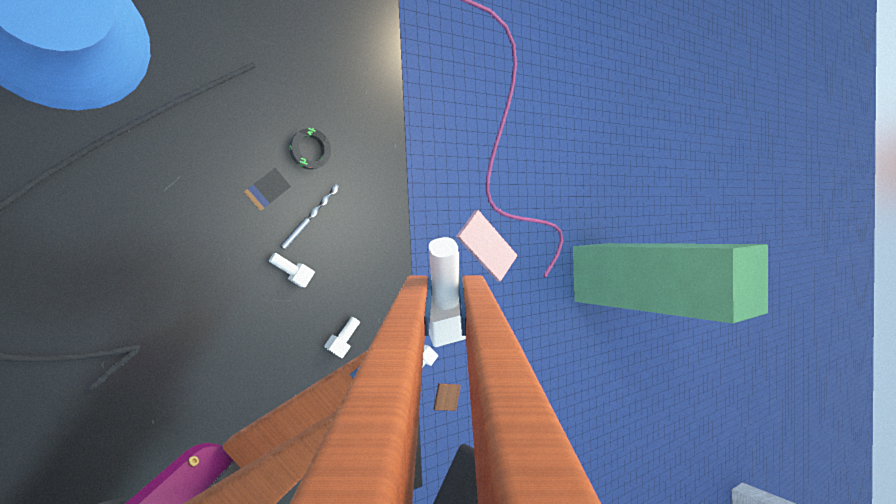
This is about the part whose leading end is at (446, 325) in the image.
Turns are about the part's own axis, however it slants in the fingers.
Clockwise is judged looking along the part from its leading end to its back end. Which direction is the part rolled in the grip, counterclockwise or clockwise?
clockwise
